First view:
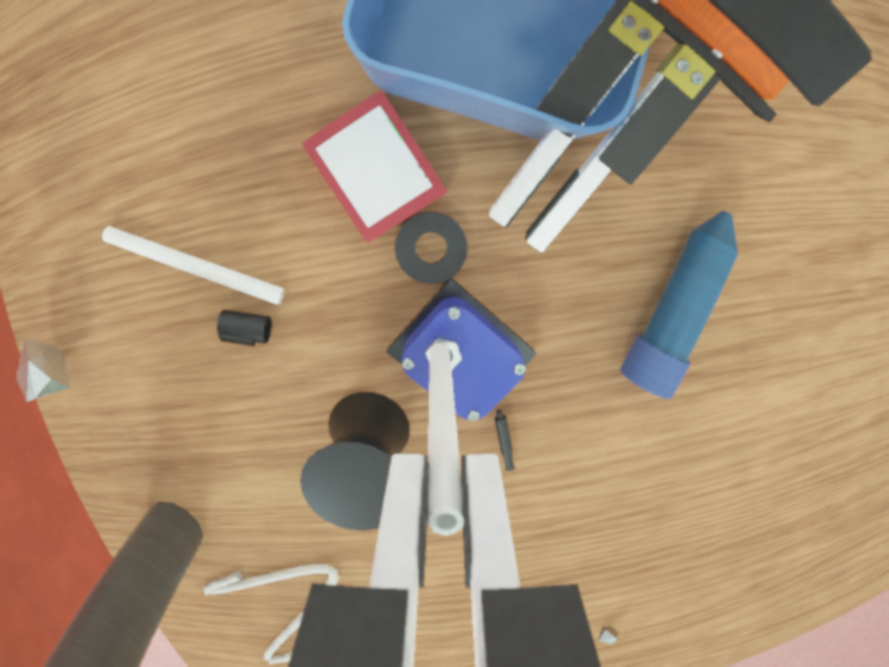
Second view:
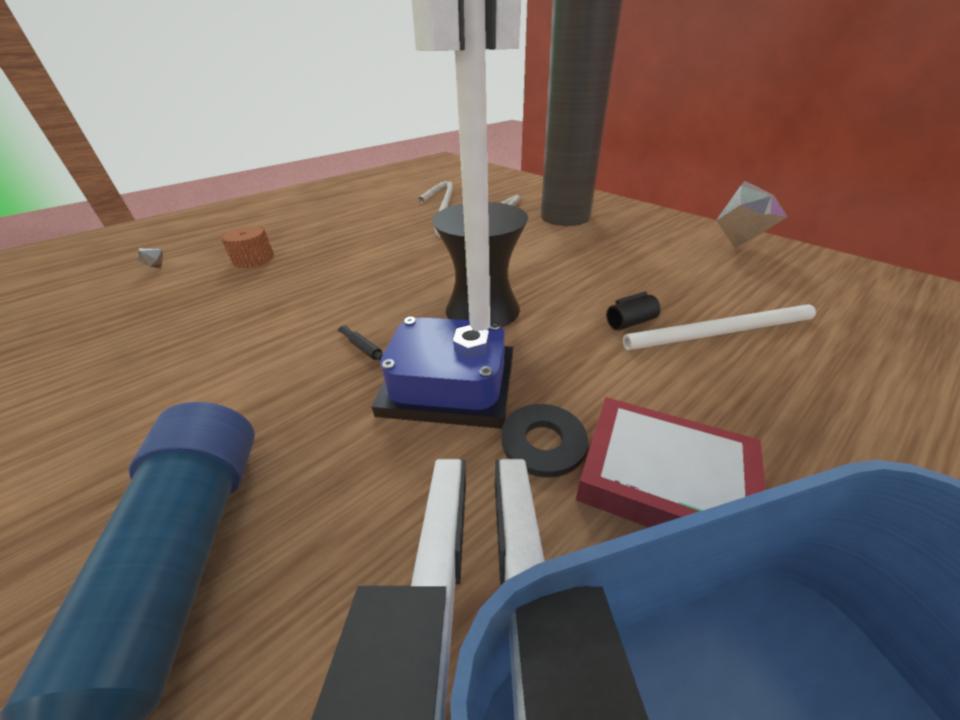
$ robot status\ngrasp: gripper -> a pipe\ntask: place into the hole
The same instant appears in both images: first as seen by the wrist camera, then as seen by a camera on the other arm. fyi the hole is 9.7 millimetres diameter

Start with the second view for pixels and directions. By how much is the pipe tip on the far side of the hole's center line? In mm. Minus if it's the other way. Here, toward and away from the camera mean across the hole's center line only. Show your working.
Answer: The second view: tip at [480, 325], hole at [471, 335]
The first view: tip at [439, 352], hole at [443, 356]
Let g be the gap along the axis, d the offset away from the second view's camera, and s the offset to the right in the second view
s ≈ 4.4 mm
In the second view it looks 4.4 mm out along the axis: 0.81 g + 0.59 d - 0.01 s = 4.4
In the first view it looks -1.8 mm across the axis (right is positive): -0.56 d - 0.83 s = -1.8
Solving: g = 7.9 mm, d = -3.3 mm
So: -3.3
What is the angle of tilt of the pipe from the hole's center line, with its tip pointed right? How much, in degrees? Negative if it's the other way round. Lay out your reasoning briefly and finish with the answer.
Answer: Tip at [480, 325]
50 mm back along its center line: [476, 217]
If it were straight, that would be at [476, 217]
The difference has a component of 0.1 px left
At about 2.63 px/mm, that's 0.1 / 2.63 = 0.0 mm
Its rear end leans asin(0.0 / 50) = 0° that way
So: 0
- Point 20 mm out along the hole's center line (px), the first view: [444, 371]
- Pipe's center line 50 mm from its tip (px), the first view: [441, 397]
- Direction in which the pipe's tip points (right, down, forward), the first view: [-0.02, -0.31, 0.95]
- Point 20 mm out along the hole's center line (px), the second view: [469, 299]
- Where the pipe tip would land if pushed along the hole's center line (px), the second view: [480, 339]
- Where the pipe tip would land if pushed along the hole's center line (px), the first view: [439, 346]
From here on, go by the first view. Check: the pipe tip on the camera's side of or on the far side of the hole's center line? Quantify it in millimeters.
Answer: Camera's side, 5.2 mm
